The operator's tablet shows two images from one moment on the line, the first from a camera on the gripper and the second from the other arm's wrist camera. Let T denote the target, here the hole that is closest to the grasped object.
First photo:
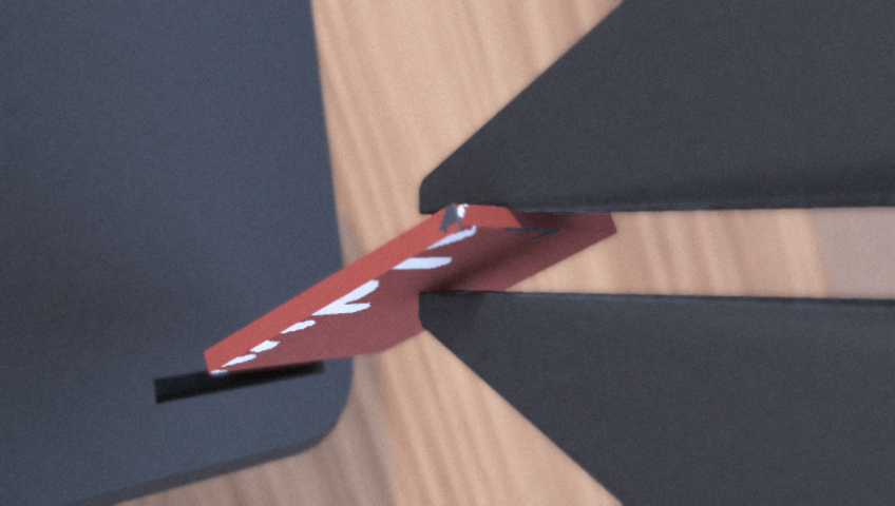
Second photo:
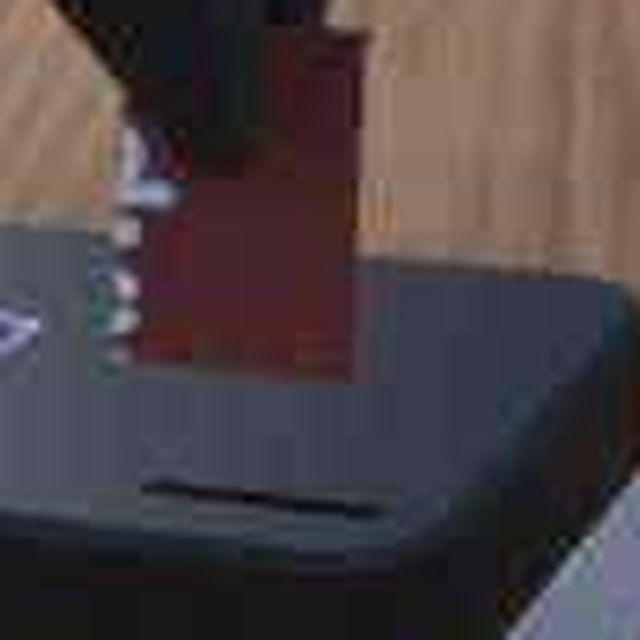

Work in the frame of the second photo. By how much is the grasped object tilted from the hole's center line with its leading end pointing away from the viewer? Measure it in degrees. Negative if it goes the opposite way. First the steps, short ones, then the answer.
If it were straight, the grasped object would be seen about 68° from end-on
It's seen about 83° from end-on
Its rear end leans 83 - 68 = 15° away from the viewer, so its leading end points toward the viewer
So: -15

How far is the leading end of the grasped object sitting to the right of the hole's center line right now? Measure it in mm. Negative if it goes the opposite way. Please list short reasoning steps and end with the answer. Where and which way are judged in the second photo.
Leading end at [230, 368], hole at [261, 500]
Gap along the axis ≈ 12.1 mm
Pushed straight in, it lands at [240, 487]
Its miss has a component of 20.4 px to the left
Scale that way ≈ 10.7 px/mm
Offset = 20.4 / 10.7 = 1.9 mm
So: -1.9

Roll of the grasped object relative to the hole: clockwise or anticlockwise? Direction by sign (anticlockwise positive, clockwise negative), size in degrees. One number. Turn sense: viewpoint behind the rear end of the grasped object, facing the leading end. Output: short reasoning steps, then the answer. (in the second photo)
Across its leading end, its midline runs from [117, 356] to [346, 380]
Matched to the hole, that would run from [115, 357] to [348, 380]
So it's rolled about 2° clockwise
So: -2

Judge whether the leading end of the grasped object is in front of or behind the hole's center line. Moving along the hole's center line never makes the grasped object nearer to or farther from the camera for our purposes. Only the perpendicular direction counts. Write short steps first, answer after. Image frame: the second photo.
The second photo: leading end at [230, 368], hole at [261, 500]
The first photo: leading end at [300, 352], hole at [246, 375]
Let g be the gap along the axis, d the offset away from the second photo's camera, and s the offset to the right in the second photo
s ≈ -1.9 mm
In the second photo it looks 12.4 mm out along the axis: 0.91 g + 0.41 d = 12.4
In the first photo it looks -1.9 mm across the axis (down is positive): -0.86 d - 0.52 s = -1.9
Solving: g = 12.1 mm, d = 3.4 mm
So: Behind
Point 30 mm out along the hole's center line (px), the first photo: [463, 358]
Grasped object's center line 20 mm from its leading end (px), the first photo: [442, 275]
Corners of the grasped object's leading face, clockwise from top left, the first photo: [202, 352], [377, 335], [383, 352], [208, 374]
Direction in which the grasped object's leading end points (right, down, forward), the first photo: [-0.72, 0.40, 0.57]
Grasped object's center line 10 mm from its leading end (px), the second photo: [234, 261]
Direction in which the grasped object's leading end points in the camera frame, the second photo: [-0.05, 0.99, 0.09]
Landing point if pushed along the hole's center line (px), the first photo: [221, 360]
